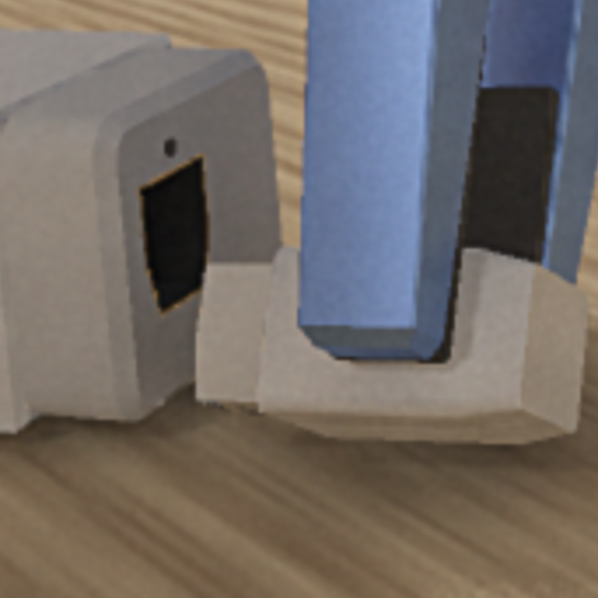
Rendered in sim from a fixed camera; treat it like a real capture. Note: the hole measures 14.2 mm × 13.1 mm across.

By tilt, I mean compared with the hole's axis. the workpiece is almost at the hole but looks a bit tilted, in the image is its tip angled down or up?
its tip is angled down.
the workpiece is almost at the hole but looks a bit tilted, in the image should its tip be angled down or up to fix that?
its tip should be angled up.
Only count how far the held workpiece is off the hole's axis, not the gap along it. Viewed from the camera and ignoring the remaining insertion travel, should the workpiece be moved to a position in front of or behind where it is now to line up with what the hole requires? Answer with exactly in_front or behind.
behind
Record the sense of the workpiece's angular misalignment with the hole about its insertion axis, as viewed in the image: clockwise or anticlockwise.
clockwise
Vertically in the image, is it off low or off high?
Low
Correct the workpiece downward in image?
No
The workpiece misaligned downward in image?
Yes
